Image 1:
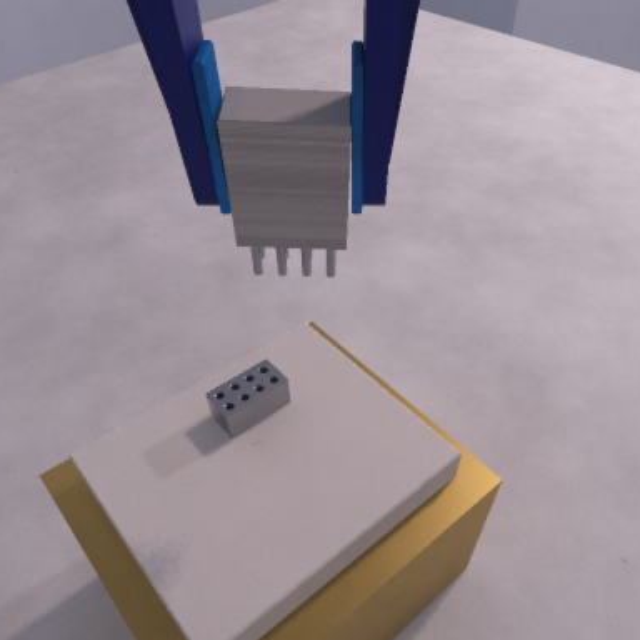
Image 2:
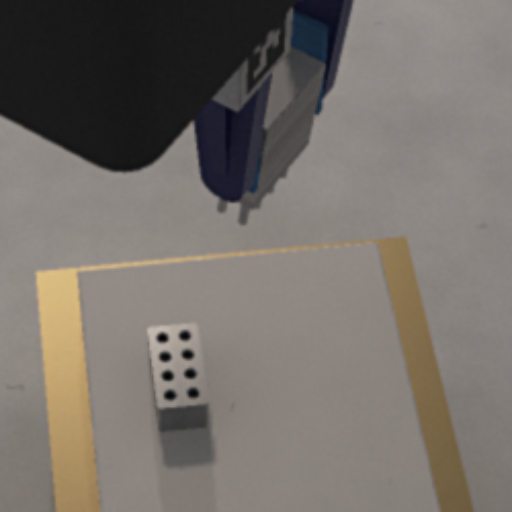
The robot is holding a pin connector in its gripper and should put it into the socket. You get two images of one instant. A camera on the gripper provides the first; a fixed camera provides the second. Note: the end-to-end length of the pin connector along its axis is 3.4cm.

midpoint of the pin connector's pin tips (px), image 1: [295, 265]
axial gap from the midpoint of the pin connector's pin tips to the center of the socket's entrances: 48 mm
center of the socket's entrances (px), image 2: [177, 364]

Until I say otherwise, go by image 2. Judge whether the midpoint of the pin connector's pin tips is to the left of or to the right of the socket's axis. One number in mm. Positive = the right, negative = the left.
15

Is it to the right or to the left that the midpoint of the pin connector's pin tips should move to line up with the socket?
left
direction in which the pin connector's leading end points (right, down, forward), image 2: [-0.05, 0.62, 0.78]

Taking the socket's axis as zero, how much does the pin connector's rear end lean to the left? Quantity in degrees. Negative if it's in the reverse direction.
-5
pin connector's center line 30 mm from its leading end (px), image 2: [270, 96]
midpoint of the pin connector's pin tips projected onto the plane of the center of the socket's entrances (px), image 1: [308, 405]

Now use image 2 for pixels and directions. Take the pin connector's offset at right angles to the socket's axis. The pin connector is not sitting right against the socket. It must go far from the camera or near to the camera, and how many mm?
Near to the camera, by 12 mm.

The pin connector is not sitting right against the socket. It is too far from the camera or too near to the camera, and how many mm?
Too far from the camera, by 12 mm.

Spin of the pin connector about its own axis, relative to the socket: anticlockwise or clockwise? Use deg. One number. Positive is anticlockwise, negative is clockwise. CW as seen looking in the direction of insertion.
-41

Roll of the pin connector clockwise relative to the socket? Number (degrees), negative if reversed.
41
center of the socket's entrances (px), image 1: [247, 387]
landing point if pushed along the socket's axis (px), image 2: [246, 323]
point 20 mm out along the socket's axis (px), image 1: [236, 337]
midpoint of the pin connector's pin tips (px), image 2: [252, 191]
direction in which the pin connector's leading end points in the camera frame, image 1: [-0.05, 0.57, 0.82]
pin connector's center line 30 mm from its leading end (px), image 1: [288, 128]
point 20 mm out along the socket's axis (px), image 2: [177, 313]
